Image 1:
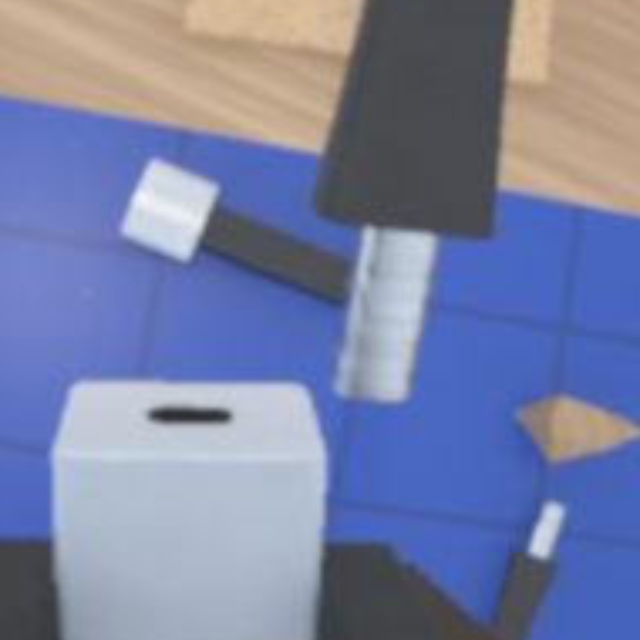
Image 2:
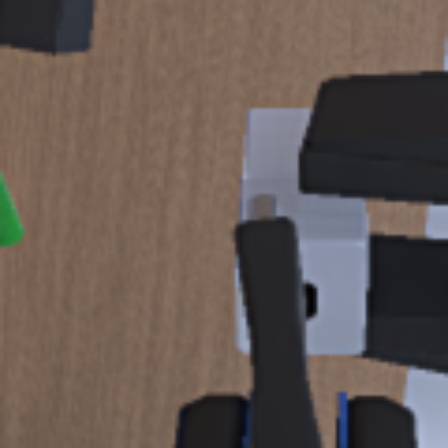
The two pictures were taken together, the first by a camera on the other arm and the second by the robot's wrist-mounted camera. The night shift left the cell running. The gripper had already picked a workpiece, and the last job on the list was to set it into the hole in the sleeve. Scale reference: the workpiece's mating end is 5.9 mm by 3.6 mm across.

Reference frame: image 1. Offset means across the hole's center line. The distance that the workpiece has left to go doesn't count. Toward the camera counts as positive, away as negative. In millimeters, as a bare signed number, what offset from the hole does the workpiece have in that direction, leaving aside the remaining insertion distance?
-5.6
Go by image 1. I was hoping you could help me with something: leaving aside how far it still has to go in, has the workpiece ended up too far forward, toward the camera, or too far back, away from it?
back
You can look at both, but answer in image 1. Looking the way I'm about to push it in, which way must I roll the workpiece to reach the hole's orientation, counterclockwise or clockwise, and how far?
Clockwise, 7°.
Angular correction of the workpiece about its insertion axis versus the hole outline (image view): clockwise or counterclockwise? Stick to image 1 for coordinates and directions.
clockwise
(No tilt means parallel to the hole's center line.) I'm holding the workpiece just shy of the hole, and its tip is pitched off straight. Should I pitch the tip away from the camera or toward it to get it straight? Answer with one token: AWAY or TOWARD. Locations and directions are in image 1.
TOWARD
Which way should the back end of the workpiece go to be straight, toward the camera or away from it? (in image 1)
Away from the camera, by 4°.
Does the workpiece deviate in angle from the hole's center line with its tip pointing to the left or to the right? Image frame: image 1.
left
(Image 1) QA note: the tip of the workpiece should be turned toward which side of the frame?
Right
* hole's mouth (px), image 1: (189, 415)
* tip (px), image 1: (368, 390)
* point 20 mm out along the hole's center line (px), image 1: (194, 137)
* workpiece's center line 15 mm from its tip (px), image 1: (404, 200)
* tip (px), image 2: (264, 214)
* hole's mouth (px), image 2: (301, 301)
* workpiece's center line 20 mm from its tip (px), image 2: (273, 300)
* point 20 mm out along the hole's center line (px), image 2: (299, 407)
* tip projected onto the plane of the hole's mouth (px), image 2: (264, 212)
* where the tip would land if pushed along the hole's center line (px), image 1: (368, 397)
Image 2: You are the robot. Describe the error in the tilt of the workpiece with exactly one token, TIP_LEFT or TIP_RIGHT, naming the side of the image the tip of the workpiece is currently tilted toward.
TIP_LEFT
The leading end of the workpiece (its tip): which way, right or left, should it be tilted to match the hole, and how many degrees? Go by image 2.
Right, 4°
